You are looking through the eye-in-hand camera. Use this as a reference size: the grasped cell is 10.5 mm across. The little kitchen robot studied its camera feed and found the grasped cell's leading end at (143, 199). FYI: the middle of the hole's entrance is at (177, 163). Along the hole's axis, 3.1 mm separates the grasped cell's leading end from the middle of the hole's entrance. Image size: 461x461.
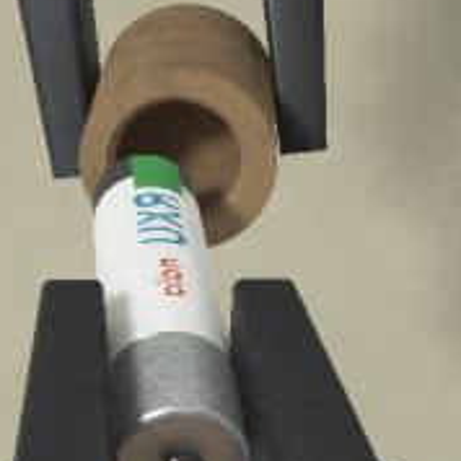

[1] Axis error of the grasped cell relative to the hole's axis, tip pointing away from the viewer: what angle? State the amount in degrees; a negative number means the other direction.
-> -2
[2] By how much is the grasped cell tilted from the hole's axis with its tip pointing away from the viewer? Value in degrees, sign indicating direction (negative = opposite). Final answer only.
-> -2
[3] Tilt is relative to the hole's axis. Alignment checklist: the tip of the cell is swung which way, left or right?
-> left
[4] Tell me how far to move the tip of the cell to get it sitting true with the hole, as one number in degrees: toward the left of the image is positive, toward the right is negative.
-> -8°
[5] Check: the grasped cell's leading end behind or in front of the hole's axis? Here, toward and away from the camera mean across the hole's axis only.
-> behind
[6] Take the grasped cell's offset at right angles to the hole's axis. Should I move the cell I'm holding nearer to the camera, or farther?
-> I should move it nearer.
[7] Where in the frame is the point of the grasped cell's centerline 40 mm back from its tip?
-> (177, 435)
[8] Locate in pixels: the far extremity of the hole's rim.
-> (168, 219)
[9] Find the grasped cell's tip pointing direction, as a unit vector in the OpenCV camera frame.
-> [-0.01, -0.42, 0.91]
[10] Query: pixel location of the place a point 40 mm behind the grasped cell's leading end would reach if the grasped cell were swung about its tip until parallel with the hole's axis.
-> (105, 413)
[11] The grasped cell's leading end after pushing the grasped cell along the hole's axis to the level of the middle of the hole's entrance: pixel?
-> (145, 187)
